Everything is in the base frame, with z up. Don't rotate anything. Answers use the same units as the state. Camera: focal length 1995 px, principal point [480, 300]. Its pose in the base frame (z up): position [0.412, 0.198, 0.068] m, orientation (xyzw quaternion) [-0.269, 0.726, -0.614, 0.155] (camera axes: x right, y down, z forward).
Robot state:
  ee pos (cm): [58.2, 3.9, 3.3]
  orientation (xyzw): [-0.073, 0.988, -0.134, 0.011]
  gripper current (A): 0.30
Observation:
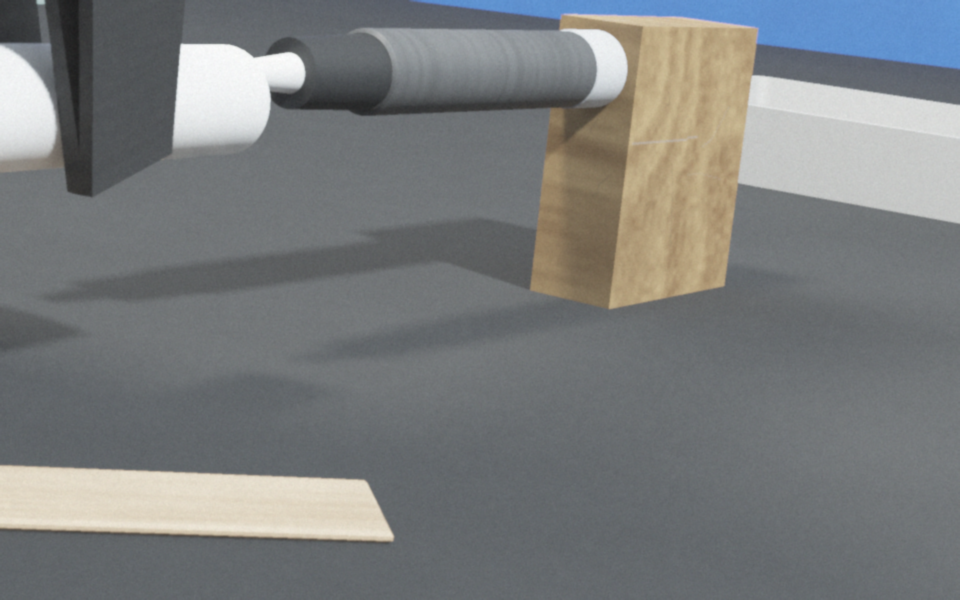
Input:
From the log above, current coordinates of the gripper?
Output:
[58.2, 3.9, 3.3]
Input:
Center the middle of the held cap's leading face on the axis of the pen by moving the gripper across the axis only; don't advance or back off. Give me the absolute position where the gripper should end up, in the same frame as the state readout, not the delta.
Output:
[58.8, 3.9, 3.5]
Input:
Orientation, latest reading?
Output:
[-0.073, 0.988, -0.134, 0.011]
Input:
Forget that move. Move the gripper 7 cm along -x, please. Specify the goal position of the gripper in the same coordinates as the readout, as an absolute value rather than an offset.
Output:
[51.2, 3.9, 3.3]
